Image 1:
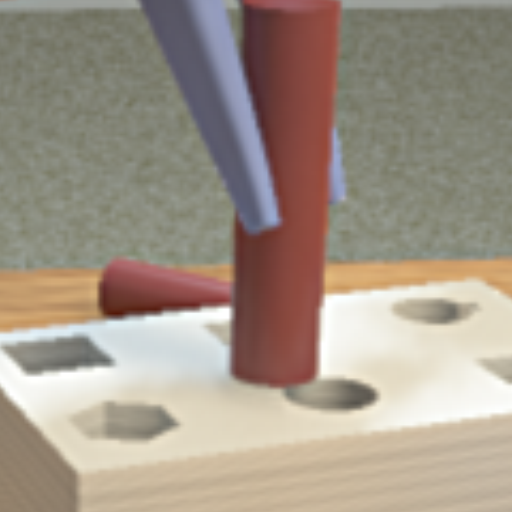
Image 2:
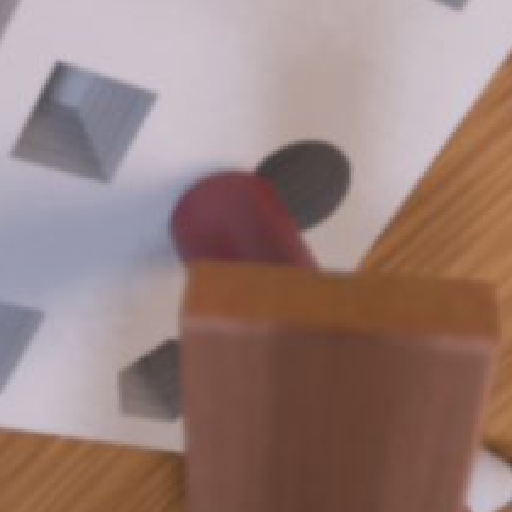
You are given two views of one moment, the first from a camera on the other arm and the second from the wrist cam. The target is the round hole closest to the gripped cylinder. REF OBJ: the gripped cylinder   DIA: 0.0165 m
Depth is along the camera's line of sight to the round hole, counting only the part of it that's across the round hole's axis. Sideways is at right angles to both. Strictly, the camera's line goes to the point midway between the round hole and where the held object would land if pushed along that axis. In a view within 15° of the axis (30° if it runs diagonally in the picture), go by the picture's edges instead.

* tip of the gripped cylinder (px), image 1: (273, 371)
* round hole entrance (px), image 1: (331, 393)
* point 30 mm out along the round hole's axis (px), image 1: (341, 228)
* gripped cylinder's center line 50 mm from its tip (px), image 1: (287, 88)
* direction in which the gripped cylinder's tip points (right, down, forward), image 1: [-0.02, 0.87, 0.49]
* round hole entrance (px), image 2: (297, 189)
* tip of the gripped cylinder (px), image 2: (223, 218)
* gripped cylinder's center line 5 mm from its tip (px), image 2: (234, 239)
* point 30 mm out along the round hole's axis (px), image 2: (385, 327)
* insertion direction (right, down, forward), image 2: [-0.28, -0.60, 0.75]
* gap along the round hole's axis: 1.7 mm
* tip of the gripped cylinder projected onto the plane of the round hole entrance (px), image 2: (219, 210)
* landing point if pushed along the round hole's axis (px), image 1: (273, 380)
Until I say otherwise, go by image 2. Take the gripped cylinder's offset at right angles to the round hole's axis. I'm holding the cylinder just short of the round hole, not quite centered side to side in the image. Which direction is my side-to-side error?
Leftward.
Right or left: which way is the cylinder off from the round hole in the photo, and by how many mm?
Left, 11.2 mm
